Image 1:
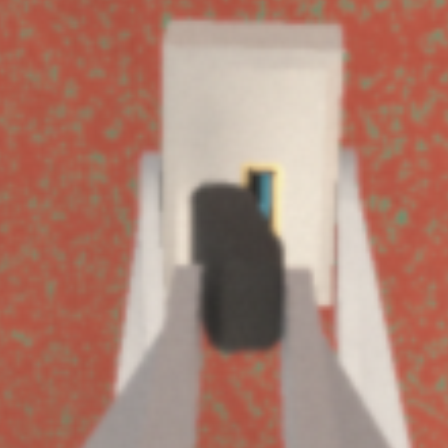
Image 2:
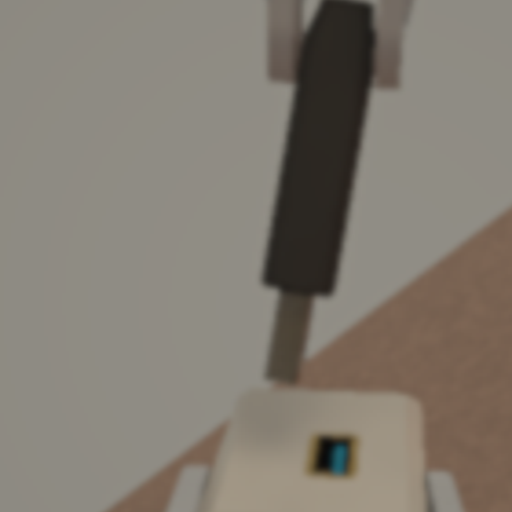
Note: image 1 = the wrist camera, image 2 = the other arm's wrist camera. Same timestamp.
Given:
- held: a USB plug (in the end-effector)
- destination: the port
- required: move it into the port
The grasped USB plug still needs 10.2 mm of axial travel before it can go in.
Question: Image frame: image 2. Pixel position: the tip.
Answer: (283, 377)
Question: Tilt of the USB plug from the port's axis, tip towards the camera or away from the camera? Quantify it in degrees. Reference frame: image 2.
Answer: towards, 14°
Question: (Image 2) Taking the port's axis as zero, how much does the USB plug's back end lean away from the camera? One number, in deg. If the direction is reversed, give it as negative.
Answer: 14
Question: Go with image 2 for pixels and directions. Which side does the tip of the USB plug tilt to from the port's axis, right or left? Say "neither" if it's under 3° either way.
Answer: left
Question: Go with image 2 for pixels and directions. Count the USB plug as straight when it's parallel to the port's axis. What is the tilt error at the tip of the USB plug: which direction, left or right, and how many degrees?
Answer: Left, 9°
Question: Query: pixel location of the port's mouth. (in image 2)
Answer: (332, 454)
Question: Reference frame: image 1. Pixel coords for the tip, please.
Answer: (213, 219)
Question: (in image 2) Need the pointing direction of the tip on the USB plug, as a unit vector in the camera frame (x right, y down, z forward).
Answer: [-0.18, 0.98, 0.06]
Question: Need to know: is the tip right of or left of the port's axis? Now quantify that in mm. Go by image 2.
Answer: left, 6.9 mm
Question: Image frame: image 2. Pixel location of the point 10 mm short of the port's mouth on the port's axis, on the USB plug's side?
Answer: (334, 386)
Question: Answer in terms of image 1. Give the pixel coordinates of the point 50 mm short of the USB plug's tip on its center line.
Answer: (250, 304)
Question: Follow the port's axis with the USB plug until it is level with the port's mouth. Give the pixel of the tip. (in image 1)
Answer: (217, 191)
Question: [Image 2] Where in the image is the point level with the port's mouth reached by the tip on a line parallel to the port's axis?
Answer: (282, 447)
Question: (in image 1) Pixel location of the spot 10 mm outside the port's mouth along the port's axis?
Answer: (258, 229)
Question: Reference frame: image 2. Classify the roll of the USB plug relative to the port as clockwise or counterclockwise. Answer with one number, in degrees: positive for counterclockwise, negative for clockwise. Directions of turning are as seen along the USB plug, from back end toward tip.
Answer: 0
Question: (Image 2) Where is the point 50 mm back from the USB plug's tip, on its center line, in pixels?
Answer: (348, 7)
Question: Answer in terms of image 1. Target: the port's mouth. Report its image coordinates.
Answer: (260, 202)
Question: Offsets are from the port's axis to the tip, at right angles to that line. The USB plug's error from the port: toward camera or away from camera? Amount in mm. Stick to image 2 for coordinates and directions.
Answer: Away from camera, 2.2 mm.
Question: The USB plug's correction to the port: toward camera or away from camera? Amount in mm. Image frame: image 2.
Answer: Toward camera, 2.2 mm.
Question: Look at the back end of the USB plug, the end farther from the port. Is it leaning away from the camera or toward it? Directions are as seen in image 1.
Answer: Toward it
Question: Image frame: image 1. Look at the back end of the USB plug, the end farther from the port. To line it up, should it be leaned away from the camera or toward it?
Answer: Away
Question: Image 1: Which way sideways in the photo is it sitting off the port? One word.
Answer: left
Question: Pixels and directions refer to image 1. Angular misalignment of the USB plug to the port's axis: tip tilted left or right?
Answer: left
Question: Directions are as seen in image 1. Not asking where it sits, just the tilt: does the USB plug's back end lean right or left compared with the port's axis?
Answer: right
